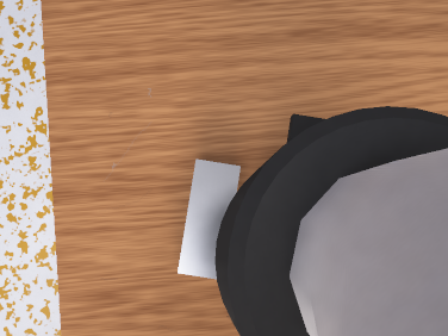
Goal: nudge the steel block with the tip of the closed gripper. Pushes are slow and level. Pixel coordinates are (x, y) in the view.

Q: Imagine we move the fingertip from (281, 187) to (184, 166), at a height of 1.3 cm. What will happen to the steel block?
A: It slides, and turns counterclockwise by about 60° (seen from above).
